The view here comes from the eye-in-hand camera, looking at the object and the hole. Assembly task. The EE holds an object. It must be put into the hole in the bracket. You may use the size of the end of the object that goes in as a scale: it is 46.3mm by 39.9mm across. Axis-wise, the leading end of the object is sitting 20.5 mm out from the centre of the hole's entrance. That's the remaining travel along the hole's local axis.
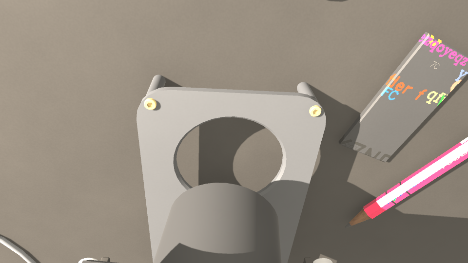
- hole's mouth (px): (230, 164)
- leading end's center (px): (223, 224)
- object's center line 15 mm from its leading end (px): (218, 260)
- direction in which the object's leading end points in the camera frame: [0.08, -0.53, 0.84]
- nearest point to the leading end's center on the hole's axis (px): (232, 203)
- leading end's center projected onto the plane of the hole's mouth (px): (222, 184)
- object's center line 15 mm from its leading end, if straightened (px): (224, 261)

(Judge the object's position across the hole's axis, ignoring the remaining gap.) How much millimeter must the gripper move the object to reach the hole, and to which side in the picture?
3 mm to the right

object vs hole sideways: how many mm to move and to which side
3 mm, right

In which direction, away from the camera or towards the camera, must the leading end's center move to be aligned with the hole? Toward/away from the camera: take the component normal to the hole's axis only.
towards

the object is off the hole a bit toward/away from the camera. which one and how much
away, 11 mm

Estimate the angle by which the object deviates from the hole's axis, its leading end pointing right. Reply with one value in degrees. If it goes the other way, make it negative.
7

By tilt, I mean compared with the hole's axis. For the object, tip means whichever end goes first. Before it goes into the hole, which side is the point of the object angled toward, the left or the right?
It's angled toward the right.

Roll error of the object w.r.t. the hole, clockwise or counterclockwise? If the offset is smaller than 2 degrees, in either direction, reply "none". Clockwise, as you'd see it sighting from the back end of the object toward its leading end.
none
